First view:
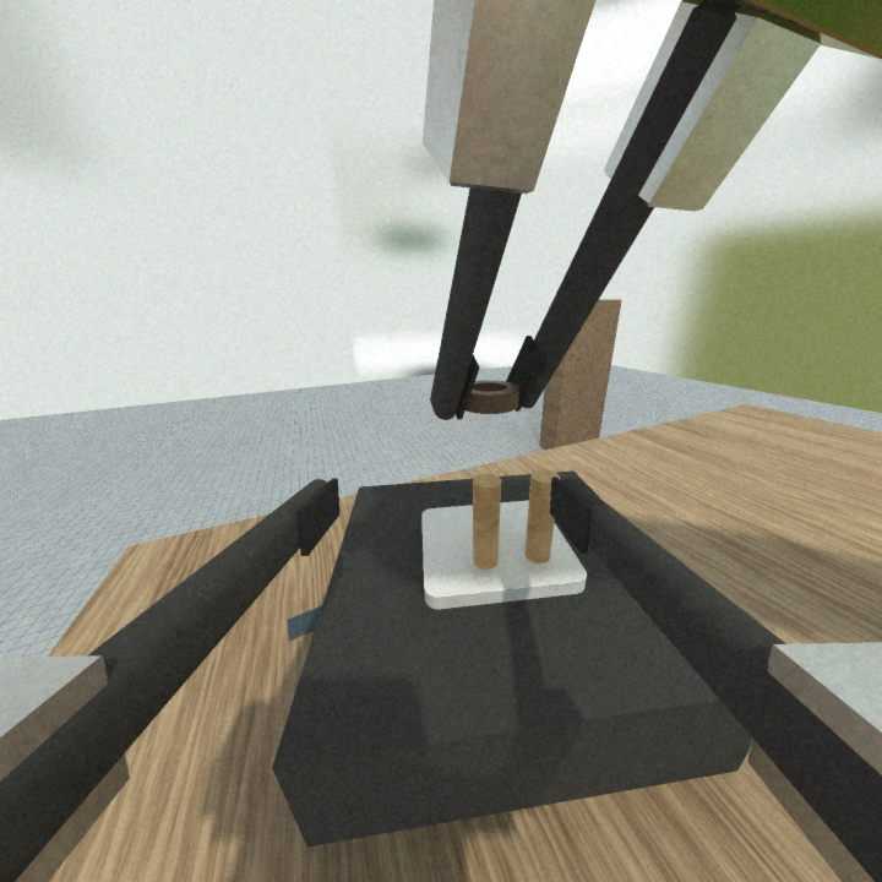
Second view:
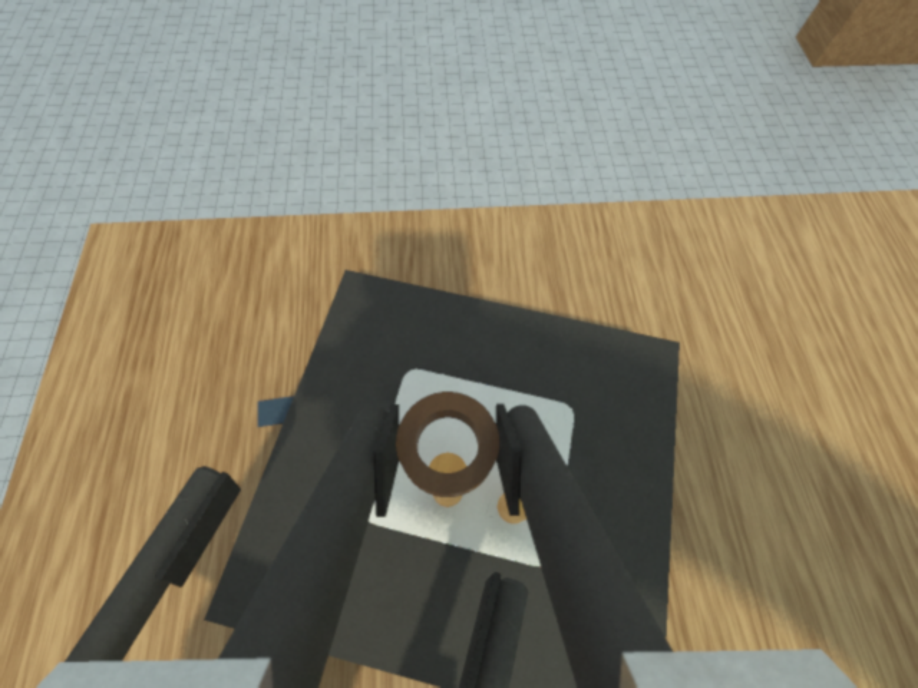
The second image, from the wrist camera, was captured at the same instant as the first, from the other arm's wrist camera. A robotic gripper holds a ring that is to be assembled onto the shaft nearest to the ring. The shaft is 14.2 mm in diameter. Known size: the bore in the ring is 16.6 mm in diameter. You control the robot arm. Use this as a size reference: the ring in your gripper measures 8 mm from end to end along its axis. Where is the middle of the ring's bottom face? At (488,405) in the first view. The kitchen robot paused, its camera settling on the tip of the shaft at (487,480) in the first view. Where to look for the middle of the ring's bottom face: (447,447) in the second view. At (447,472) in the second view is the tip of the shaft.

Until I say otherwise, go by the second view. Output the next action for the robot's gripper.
It's lined up and straight, so push it straight on.
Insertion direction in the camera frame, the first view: [0.02, 0.93, 0.38]
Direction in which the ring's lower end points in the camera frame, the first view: [0.02, 0.92, 0.38]
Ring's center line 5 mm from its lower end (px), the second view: (447,443)
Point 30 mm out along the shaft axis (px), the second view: (447,456)
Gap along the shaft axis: 39.2 mm
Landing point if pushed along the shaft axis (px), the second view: (447,470)
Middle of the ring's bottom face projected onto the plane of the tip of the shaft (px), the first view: (486,479)
